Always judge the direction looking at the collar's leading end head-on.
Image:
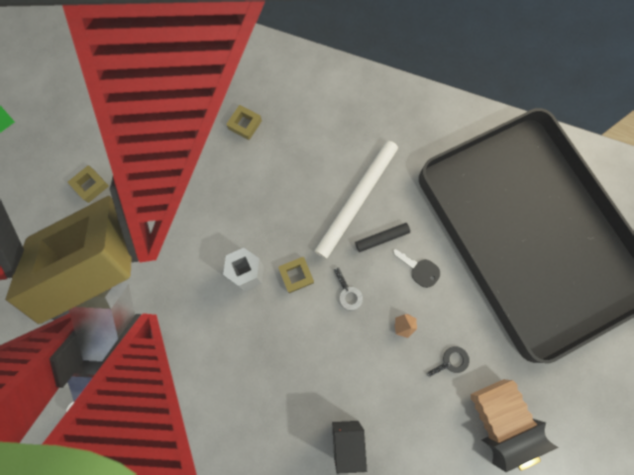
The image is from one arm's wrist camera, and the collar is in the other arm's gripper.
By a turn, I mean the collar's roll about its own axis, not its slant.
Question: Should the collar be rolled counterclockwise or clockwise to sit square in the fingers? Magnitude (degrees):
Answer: counterclockwise, 4°
